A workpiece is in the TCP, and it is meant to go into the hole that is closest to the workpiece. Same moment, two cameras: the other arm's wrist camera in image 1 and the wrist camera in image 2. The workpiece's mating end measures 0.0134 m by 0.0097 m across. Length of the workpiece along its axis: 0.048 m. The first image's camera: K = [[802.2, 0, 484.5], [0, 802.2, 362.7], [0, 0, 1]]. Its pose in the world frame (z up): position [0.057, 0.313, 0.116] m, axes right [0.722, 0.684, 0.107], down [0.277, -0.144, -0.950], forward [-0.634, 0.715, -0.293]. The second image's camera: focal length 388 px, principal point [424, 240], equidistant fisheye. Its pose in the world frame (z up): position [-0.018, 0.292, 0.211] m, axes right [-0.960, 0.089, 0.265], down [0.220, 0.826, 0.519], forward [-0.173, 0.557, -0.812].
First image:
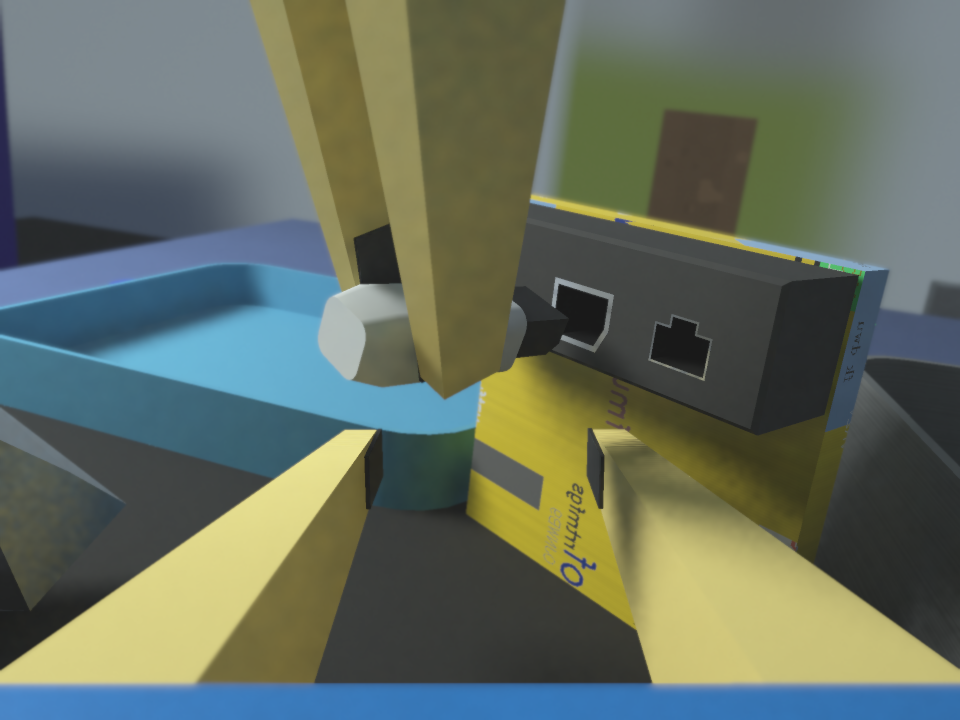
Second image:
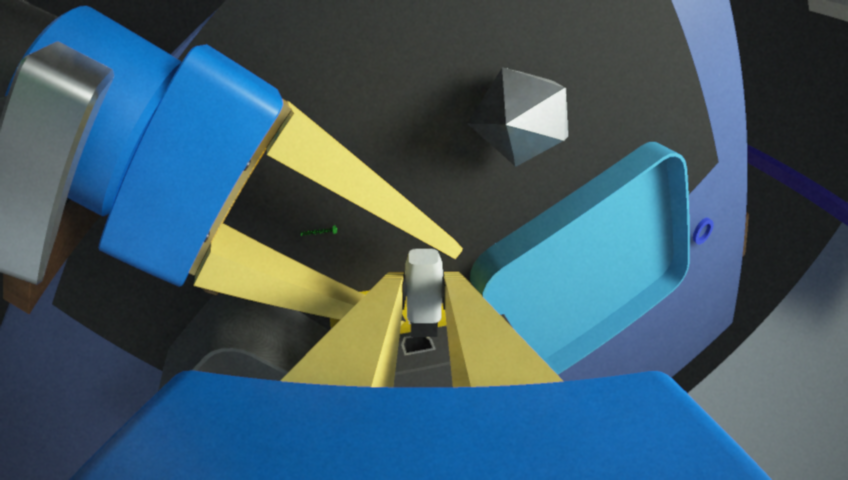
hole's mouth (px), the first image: [579, 315]
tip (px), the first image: [539, 322]
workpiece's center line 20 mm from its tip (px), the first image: [466, 328]
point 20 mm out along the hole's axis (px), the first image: [507, 323]
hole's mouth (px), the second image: [417, 343]
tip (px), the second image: [424, 330]
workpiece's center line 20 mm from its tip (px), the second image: [423, 302]
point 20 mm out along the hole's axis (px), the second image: [417, 316]
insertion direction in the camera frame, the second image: [-0.02, 0.85, 0.53]
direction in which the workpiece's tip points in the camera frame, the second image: [0.00, 0.82, 0.57]
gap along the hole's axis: 7 mm
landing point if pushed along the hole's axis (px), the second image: [423, 339]
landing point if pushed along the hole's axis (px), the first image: [564, 319]
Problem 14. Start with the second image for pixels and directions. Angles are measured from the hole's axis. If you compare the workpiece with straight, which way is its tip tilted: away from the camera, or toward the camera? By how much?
Away from the camera, 3 degrees
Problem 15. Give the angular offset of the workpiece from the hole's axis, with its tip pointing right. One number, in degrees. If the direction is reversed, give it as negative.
1
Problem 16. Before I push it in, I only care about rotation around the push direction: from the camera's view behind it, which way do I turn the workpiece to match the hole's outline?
Counterclockwise
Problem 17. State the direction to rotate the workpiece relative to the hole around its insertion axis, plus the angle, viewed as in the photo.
counterclockwise, 15°
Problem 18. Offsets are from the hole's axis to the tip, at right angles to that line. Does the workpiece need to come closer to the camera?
Yes.
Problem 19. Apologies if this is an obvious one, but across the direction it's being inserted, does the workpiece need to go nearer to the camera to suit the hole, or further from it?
nearer
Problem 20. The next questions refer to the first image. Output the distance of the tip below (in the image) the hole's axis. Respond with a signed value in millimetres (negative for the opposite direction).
1
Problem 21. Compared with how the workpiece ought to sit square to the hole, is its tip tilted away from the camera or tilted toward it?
Away from the camera
